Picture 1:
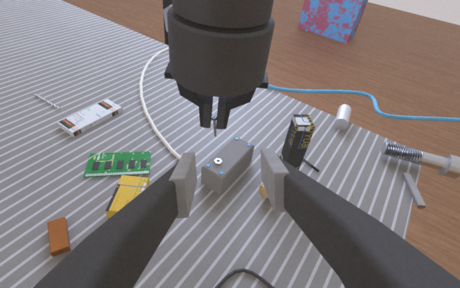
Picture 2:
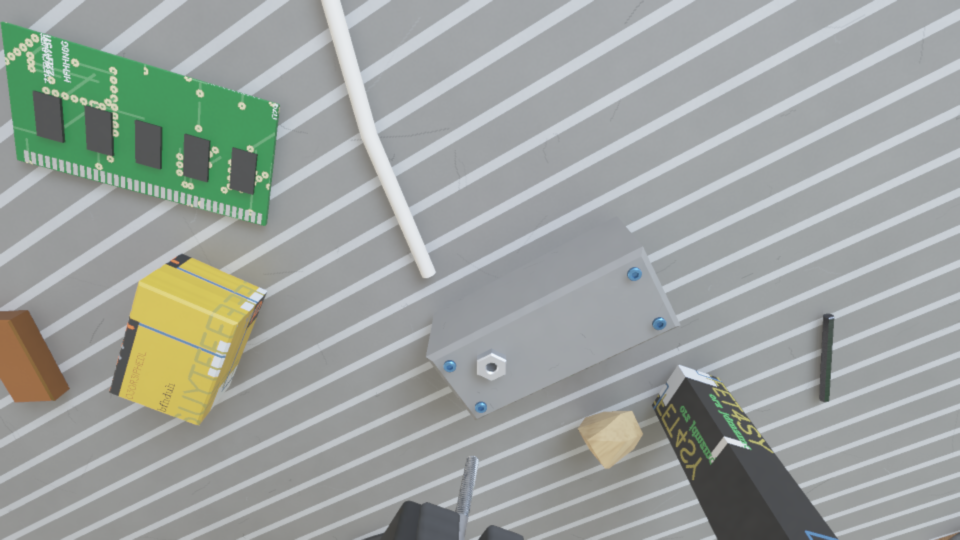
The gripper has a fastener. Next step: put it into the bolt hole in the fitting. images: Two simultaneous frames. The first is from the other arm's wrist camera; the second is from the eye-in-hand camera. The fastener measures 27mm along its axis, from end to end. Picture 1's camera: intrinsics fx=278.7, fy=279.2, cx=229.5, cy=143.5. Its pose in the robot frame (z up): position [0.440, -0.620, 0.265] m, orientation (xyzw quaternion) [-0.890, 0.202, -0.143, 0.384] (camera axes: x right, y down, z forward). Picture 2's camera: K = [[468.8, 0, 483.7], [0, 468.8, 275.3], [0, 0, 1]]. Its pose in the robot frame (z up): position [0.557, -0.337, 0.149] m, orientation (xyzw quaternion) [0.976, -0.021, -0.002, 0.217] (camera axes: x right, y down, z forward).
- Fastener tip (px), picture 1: (215, 135)
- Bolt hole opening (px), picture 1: (218, 160)
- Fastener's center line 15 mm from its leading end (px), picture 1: (214, 125)
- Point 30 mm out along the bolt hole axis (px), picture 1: (220, 141)
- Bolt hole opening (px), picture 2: (491, 368)
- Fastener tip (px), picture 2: (472, 460)
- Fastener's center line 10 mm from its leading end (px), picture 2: (465, 498)
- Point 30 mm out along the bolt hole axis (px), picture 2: (494, 441)
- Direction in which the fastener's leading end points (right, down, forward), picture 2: [0.14, -0.45, 0.88]
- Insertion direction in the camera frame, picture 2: [-0.01, -0.42, 0.91]
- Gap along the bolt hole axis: 38 mm
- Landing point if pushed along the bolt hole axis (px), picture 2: (474, 362)
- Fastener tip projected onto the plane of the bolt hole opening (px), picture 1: (213, 160)
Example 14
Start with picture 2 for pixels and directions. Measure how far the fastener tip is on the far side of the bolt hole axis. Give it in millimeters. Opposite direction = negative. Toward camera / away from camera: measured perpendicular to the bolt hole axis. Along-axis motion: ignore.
-2
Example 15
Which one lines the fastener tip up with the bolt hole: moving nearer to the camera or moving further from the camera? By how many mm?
2 mm further
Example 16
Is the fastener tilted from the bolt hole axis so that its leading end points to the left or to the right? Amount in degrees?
8 degrees right
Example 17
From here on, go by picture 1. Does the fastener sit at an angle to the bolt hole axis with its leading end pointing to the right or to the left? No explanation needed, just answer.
Right
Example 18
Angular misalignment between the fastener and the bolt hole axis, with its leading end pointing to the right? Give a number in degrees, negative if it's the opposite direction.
6
